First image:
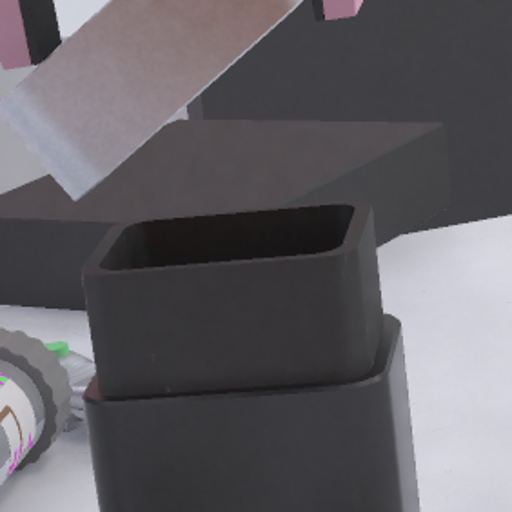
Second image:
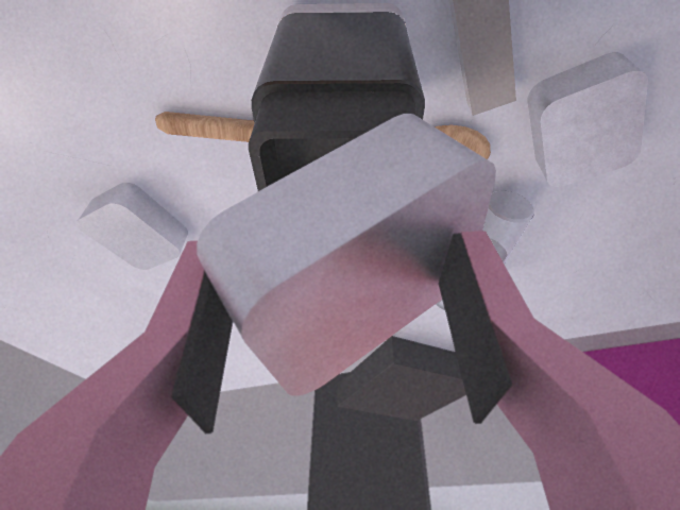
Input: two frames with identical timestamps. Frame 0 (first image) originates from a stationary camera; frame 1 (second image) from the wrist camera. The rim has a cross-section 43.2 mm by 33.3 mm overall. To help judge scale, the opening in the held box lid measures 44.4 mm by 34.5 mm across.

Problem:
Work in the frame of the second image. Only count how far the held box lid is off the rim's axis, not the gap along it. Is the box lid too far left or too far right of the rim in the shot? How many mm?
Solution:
Left, 1 mm
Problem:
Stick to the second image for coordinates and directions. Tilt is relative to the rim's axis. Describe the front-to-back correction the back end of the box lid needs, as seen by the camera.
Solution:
Leaning away from the camera
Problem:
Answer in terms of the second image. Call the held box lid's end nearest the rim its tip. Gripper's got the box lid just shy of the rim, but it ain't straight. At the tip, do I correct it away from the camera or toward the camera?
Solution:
Toward
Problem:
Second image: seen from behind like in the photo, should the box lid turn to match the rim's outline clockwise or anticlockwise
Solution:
clockwise
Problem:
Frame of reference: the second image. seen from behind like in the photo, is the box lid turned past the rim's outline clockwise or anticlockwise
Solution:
anticlockwise
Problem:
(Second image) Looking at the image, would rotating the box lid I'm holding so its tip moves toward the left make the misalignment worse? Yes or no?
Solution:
Yes
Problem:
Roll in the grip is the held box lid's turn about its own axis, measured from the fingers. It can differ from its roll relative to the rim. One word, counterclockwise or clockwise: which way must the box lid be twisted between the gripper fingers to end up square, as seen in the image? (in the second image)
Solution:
clockwise
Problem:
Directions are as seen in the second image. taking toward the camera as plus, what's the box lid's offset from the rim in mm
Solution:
+9 mm
